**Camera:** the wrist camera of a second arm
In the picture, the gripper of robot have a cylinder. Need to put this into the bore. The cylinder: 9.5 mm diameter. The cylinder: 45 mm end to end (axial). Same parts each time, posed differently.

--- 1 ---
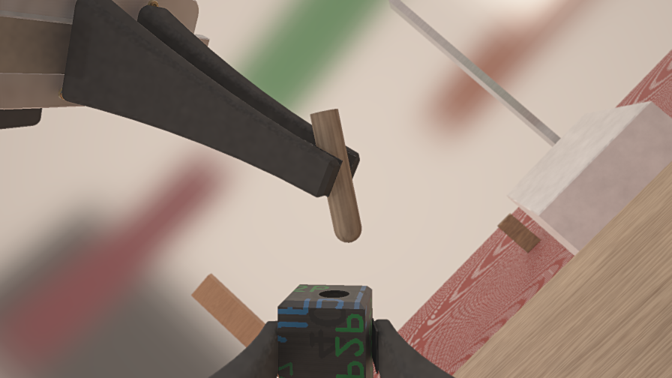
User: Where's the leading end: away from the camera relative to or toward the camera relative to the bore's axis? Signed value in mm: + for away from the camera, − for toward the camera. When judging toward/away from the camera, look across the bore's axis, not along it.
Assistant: 6.6

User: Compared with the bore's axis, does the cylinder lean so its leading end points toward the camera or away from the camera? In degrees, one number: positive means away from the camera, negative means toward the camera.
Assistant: 3
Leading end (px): (350, 242)

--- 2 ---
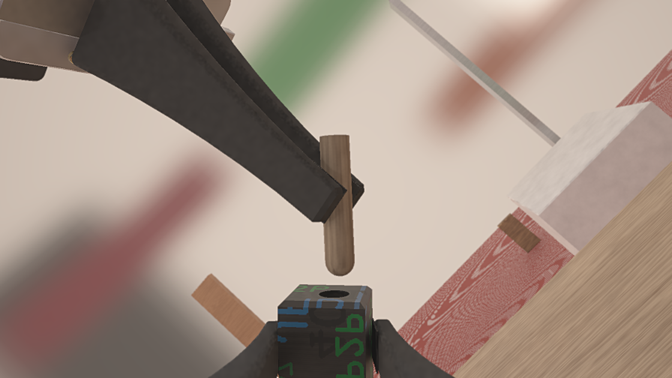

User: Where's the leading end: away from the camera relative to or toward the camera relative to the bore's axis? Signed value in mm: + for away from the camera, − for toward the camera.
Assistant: -3.4

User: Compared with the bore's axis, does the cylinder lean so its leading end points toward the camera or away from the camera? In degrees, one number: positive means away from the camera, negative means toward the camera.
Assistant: -2
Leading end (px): (340, 275)

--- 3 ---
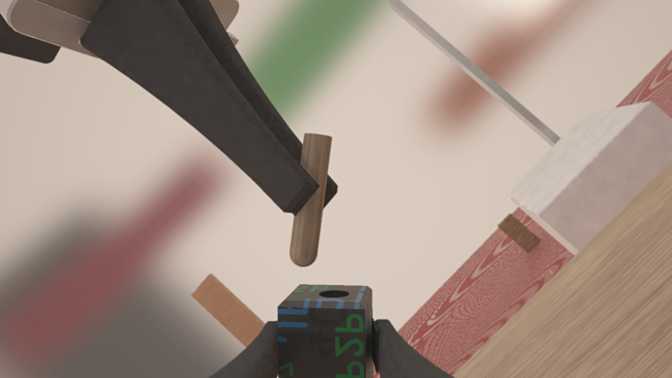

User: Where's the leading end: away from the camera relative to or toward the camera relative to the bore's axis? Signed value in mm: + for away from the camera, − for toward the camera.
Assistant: 6.1

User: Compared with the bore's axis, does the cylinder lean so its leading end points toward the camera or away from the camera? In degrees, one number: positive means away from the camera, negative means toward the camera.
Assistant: -2
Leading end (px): (301, 266)

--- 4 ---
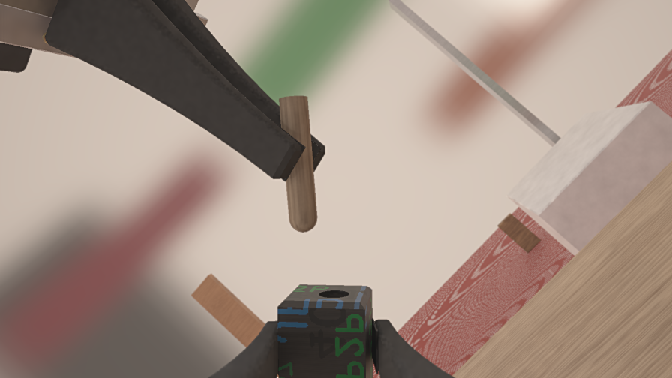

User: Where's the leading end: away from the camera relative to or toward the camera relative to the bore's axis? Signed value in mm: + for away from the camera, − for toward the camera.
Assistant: 4.8

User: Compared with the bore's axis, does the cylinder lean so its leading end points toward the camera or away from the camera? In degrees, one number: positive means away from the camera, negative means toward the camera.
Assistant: 0
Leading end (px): (304, 231)

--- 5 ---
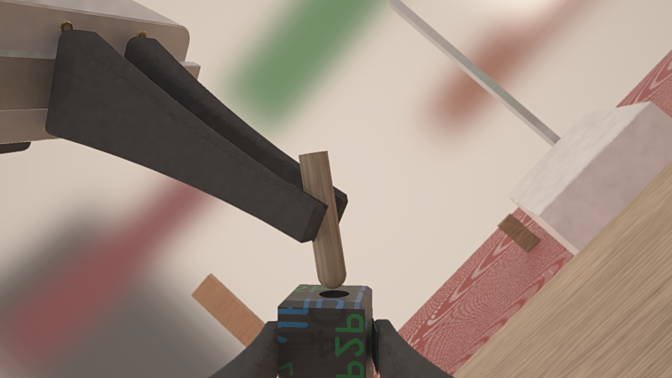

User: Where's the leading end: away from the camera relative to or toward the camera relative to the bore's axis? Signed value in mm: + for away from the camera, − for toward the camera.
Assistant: 0.0

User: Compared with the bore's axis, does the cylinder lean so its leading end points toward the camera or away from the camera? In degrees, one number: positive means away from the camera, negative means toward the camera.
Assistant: 0
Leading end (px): (334, 288)

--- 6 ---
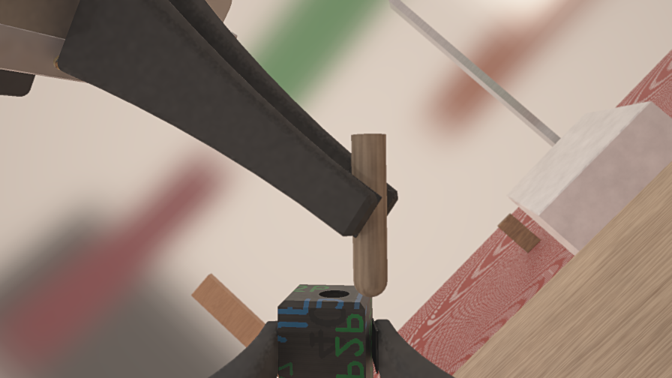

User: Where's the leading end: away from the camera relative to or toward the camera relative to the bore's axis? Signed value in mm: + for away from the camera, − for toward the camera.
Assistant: -24.7

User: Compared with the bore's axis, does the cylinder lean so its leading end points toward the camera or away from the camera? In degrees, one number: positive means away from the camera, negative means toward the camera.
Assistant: 0
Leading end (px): (370, 296)

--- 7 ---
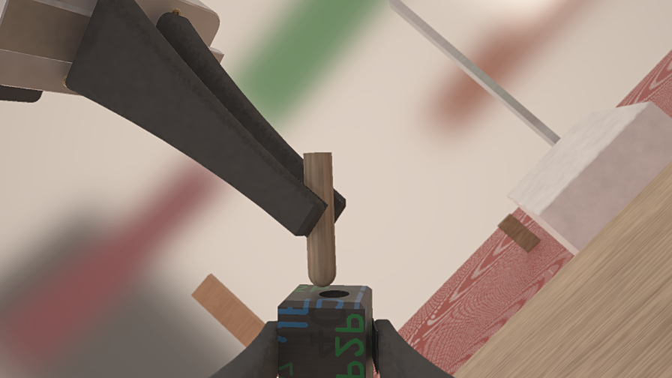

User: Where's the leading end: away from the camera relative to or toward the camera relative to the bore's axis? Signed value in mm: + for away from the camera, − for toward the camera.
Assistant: 3.7

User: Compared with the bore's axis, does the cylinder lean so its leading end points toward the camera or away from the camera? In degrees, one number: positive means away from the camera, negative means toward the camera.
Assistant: -1
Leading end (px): (322, 286)

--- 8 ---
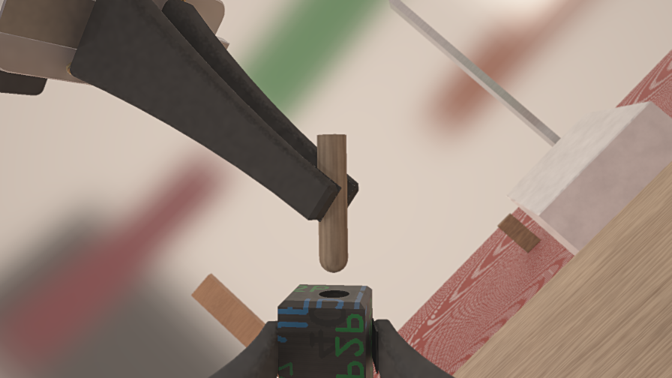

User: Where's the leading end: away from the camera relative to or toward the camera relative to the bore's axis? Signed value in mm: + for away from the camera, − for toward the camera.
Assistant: 0.0

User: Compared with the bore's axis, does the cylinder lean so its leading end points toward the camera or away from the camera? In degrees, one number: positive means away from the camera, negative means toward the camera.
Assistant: 0
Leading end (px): (333, 272)
